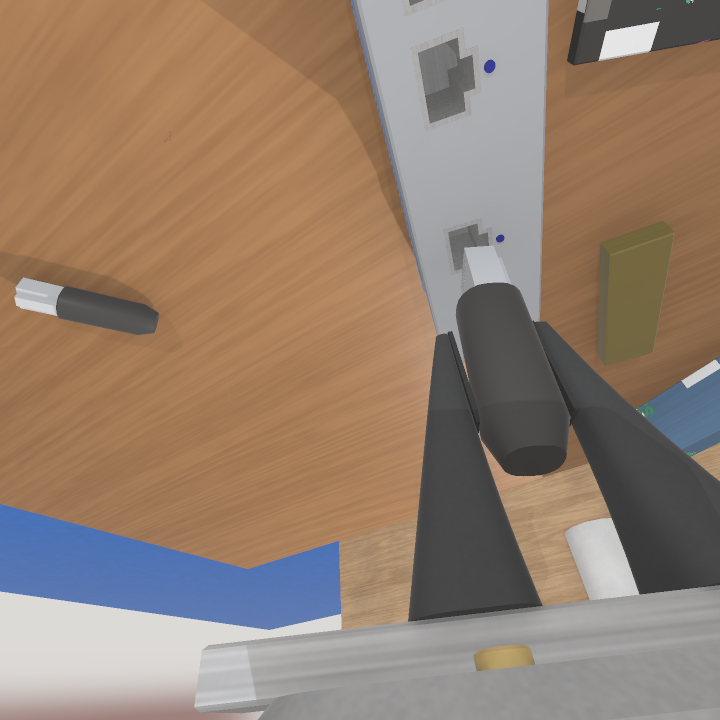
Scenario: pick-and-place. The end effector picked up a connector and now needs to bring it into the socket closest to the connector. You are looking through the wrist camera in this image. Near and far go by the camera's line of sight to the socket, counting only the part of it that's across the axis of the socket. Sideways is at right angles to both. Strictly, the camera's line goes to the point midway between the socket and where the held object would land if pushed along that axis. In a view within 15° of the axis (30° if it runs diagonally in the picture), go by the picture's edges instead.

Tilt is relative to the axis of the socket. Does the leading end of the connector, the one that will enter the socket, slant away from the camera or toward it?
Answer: away
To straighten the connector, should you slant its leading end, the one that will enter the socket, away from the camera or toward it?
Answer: toward
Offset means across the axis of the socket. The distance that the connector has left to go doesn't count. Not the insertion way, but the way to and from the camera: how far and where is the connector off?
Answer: 1.0 mm too far from the camera
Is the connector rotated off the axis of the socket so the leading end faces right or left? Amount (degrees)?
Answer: Right, 4°
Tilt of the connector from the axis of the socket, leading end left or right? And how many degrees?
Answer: Right, 4°
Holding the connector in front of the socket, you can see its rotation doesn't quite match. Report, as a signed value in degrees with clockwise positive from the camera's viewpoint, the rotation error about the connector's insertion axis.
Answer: +12 degrees
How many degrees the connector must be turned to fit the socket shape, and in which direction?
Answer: 12° counterclockwise
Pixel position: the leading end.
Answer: x=476, y=267
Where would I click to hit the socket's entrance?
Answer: x=465, y=248
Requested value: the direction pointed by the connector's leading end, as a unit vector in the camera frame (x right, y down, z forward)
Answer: [0.02, -0.72, 0.69]
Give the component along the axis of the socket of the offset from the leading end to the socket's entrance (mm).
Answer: 7.3 mm
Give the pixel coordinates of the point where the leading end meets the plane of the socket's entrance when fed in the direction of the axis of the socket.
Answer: x=468, y=250
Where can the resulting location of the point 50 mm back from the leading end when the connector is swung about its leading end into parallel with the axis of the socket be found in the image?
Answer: x=554, y=454
